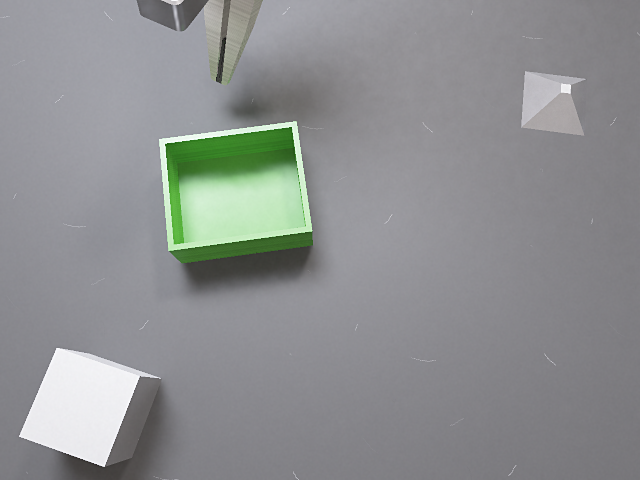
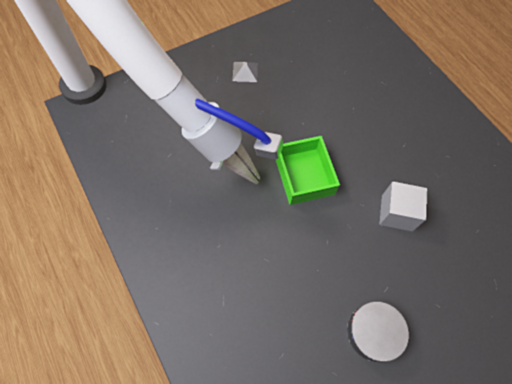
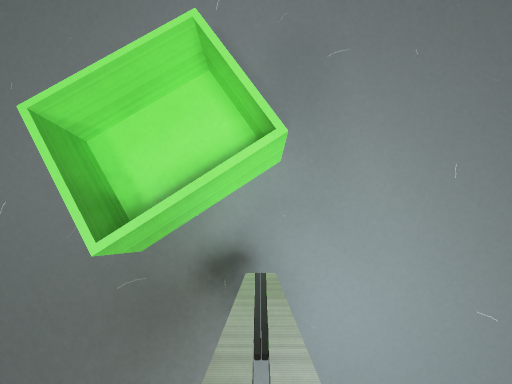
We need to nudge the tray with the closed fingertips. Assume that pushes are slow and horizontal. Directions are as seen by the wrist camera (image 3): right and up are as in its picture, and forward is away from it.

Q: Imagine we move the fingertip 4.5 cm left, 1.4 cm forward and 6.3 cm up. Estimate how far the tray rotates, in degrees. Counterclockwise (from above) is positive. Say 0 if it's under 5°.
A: 0
